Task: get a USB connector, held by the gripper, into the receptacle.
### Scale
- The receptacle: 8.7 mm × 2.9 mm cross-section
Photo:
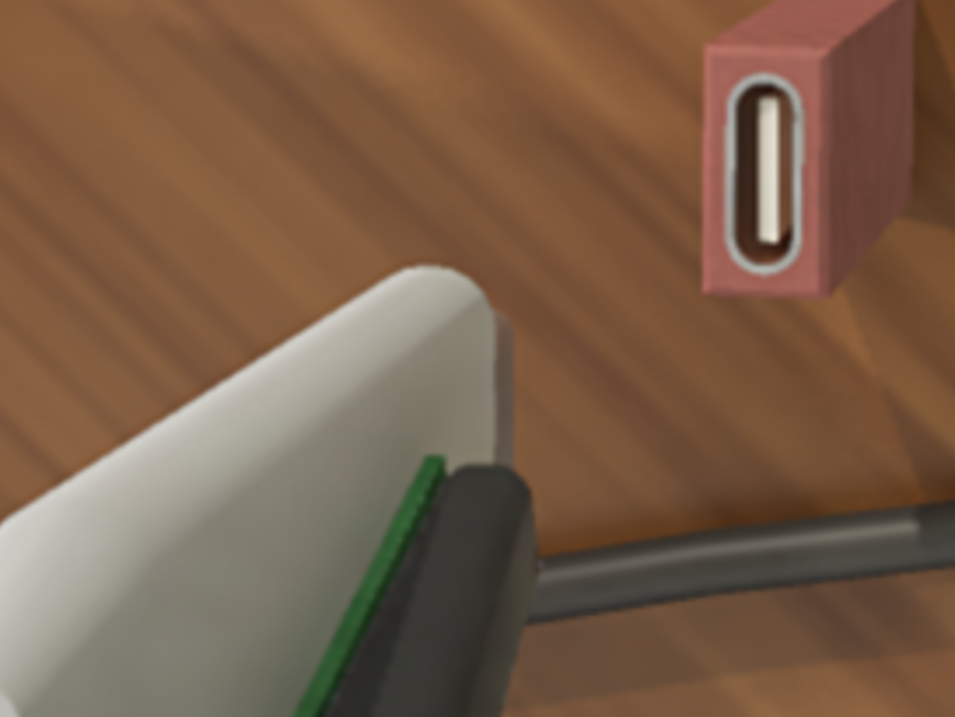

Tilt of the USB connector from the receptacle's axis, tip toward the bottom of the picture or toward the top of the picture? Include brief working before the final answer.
Tip at [487, 400]
30 mm back along its center line: [186, 664]
If it were straight, that would be at [130, 709]
The difference has a component of 45.9 px toward the top of the picture
At about 30.96 px/mm, that's 45.9 / 30.96 = 1.5 mm
Its tail end leans asin(1.5 / 30) = 3° that way, so its tip points toward the bottom of the picture
So: Down
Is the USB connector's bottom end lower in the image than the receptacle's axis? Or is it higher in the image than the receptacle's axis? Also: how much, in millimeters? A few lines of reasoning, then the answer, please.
Tip at [487, 400], receptacle at [764, 174]
Gap along the axis ≈ 6.5 mm
Pushed straight in, it lands at [540, 355]
Its miss has a component of 185.9 px toward the bottom of the picture
Scale that way ≈ 21.2 px/mm
Offset = 185.9 / 21.2 = 8.8 mm
So: Lower, 8.8 mm
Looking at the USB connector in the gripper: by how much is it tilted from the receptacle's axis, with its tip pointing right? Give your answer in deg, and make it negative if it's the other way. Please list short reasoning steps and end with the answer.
Tip at [487, 400]
30 mm back along its center line: [186, 664]
If it were straight, that would be at [130, 709]
The difference has a component of 56.1 px right
At about 30.51 px/mm, that's 56.1 / 30.51 = 1.8 mm
Its tail end leans asin(1.8 / 30) = 3° that way, so its tip points left
So: -3
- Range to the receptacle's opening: 11.4 cm
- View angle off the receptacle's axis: 20°
